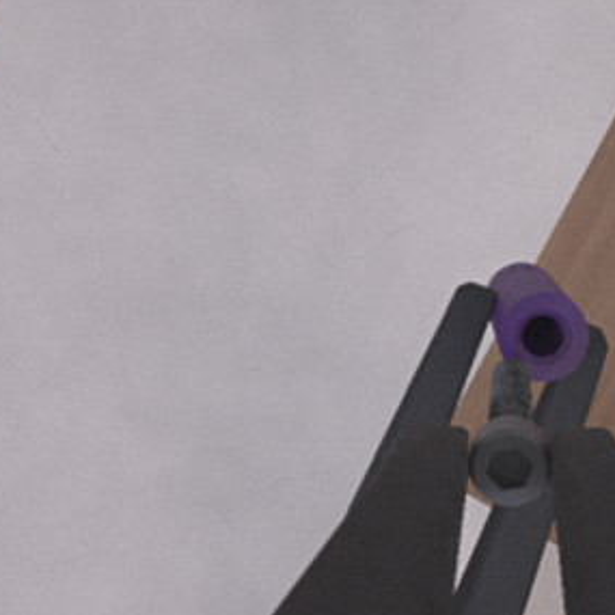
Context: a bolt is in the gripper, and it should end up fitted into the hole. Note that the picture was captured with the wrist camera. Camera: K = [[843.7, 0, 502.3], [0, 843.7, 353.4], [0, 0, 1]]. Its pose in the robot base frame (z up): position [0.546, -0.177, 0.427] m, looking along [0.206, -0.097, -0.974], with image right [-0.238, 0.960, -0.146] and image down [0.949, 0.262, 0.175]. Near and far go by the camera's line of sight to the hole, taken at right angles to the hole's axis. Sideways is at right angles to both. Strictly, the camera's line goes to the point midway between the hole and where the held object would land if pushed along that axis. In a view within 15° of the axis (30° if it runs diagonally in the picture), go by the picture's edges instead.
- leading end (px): (511, 376)
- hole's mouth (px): (543, 337)
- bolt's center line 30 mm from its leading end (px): (510, 443)
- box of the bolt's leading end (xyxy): [492, 357, 529, 393]
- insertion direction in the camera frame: [-0.08, -0.24, 0.97]
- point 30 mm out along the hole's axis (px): (574, 392)
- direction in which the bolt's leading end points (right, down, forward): [0.01, -0.24, 0.97]
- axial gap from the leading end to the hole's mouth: 4.6 mm
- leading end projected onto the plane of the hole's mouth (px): (508, 368)
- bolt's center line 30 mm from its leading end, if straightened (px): (534, 443)
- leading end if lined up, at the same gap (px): (547, 344)

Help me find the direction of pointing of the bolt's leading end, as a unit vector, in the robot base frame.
[-0.04, -0.15, -0.99]

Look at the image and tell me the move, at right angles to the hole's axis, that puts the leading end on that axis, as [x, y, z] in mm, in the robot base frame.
[-6.1, 4.2, -0.9]

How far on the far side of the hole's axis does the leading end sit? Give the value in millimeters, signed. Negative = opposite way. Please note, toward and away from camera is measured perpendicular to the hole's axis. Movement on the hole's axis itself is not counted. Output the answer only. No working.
2.2

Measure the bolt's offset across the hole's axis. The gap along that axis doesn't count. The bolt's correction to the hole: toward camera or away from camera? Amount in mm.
Toward camera, 2.2 mm.

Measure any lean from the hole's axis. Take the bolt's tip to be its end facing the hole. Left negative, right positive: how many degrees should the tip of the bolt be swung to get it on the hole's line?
-5°

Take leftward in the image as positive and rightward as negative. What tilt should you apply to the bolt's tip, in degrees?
5°

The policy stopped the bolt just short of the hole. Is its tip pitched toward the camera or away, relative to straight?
Its tip is pitched away from the camera.

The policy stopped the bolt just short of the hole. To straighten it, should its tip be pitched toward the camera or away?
Its tip should be pitched toward the camera.

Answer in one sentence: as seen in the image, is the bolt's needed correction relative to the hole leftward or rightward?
Its needed correction is rightward.

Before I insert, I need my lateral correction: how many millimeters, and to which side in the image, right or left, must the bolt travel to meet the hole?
7.1 mm, right
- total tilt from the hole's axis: 5°
